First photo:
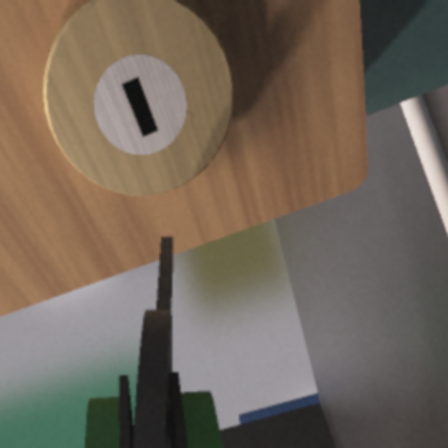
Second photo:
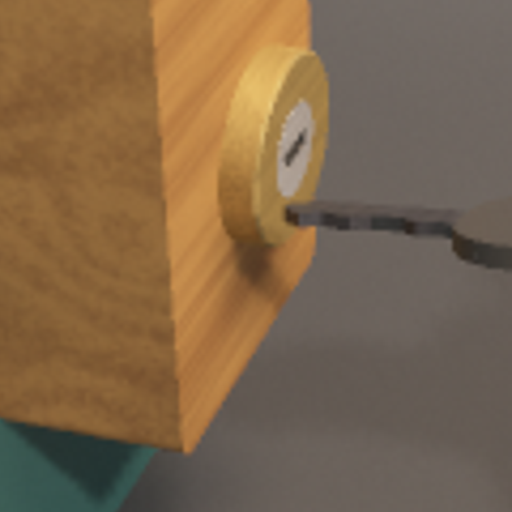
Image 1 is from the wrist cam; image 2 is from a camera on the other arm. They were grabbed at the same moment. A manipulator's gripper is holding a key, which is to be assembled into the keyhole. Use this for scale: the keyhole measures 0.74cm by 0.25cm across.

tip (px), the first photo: (168, 243)
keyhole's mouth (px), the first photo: (140, 108)
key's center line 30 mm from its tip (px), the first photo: (159, 393)
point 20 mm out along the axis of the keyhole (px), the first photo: (147, 180)
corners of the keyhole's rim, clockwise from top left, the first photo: (121, 83), (138, 76), (158, 130), (142, 137)
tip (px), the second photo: (286, 212)
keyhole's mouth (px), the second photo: (295, 149)
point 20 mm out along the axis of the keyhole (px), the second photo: (442, 174)
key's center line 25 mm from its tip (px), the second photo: (482, 226)
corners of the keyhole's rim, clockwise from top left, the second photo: (305, 126), (305, 142), (284, 172), (284, 156)
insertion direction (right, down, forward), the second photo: [-0.98, -0.15, 0.12]
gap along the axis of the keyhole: 5.8 mm
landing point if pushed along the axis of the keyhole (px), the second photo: (241, 204)
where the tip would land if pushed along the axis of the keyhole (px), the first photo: (165, 223)
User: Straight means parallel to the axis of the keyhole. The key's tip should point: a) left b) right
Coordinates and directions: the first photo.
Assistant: a
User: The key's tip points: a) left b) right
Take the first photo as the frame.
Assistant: b
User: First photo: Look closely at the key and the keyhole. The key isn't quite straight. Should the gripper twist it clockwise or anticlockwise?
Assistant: anticlockwise
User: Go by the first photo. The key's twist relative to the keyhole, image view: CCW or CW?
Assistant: CW
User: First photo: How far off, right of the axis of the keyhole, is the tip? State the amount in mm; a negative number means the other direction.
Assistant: 1.7
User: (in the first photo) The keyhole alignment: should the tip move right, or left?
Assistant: left
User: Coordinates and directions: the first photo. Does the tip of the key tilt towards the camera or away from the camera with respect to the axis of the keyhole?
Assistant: towards
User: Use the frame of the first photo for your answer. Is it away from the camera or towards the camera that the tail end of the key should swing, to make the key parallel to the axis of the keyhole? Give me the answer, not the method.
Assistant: towards
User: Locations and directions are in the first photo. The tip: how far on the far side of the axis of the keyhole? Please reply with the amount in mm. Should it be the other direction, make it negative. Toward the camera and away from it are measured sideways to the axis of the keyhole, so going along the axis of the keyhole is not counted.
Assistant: 18.0
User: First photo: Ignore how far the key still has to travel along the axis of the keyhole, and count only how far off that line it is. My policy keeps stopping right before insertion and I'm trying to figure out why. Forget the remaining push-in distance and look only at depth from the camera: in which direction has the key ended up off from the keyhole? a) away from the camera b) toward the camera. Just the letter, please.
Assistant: a
